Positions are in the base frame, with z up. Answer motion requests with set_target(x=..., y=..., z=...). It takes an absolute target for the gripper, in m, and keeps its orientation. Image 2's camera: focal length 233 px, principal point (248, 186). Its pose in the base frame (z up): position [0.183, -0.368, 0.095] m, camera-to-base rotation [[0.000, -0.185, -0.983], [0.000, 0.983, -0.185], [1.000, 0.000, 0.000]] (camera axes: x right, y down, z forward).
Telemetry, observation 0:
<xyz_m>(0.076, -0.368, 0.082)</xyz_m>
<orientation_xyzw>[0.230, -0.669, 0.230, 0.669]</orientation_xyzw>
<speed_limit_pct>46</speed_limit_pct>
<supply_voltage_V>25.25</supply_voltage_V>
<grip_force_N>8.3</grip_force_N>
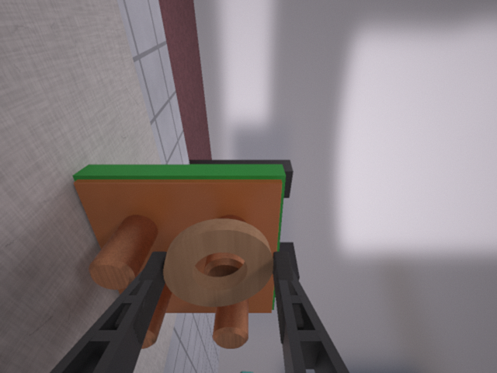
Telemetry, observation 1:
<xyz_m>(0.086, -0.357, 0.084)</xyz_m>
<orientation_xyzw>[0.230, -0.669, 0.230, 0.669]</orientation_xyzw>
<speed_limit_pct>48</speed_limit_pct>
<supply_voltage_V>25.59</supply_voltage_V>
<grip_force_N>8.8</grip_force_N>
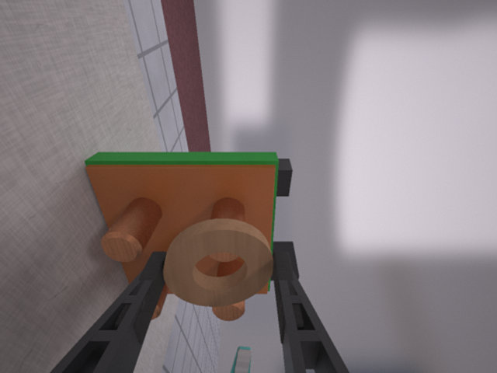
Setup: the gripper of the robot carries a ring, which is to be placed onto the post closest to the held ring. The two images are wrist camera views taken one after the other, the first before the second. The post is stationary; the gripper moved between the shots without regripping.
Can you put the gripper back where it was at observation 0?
set_target(x=0.076, y=-0.368, z=0.082)
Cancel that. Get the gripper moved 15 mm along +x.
set_target(x=0.101, y=-0.357, z=0.084)
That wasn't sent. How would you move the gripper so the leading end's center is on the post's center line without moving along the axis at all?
set_target(x=0.078, y=-0.347, z=0.083)
